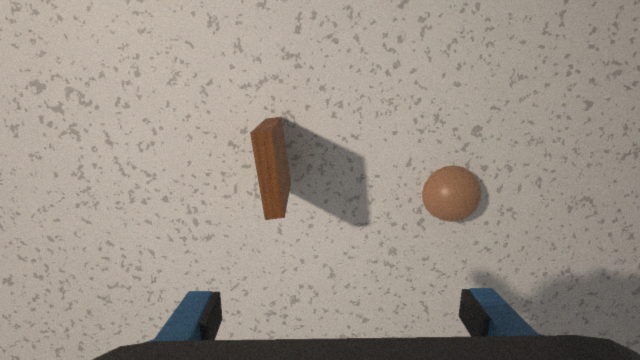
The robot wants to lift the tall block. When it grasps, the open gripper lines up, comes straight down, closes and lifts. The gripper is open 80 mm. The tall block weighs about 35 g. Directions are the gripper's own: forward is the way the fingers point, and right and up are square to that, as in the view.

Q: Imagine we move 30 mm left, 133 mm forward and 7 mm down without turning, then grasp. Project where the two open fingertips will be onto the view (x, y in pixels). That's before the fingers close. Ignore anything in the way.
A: (224, 196) and (339, 196)

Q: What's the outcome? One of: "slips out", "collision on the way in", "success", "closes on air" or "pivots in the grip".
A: success
